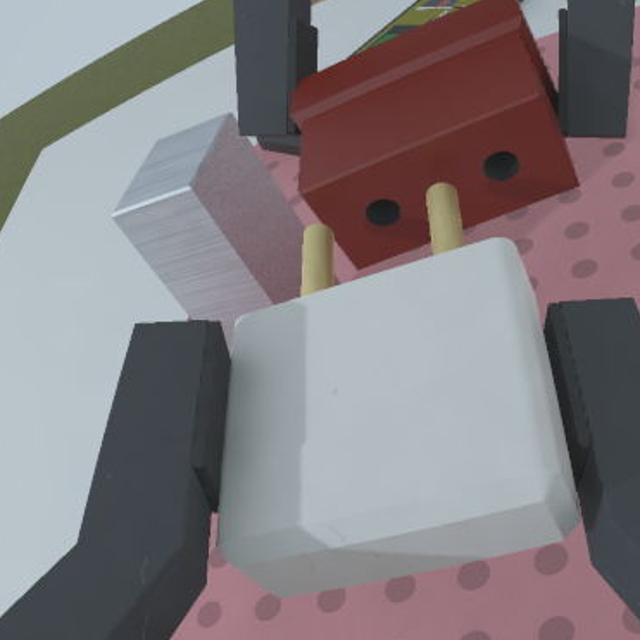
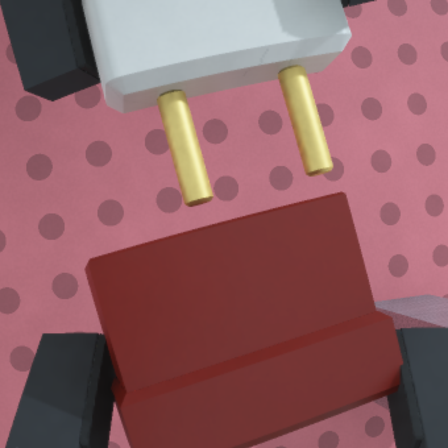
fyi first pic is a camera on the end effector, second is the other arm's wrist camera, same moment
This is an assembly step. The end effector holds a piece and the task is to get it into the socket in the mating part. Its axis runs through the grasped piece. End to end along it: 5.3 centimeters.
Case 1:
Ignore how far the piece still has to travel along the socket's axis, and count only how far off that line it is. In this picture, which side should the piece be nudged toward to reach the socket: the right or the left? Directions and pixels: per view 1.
It should be nudged toward the right.
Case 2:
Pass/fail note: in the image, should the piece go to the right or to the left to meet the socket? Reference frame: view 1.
To the right
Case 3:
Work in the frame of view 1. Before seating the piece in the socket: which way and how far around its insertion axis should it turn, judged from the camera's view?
counterclockwise 5°
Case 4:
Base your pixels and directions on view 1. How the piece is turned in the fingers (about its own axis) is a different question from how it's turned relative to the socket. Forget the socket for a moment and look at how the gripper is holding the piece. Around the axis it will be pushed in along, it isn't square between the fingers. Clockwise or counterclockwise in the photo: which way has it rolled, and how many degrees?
counterclockwise, 20 degrees
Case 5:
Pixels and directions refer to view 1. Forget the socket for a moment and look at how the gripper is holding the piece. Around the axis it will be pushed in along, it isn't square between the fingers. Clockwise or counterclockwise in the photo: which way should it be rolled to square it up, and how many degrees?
clockwise, 20 degrees
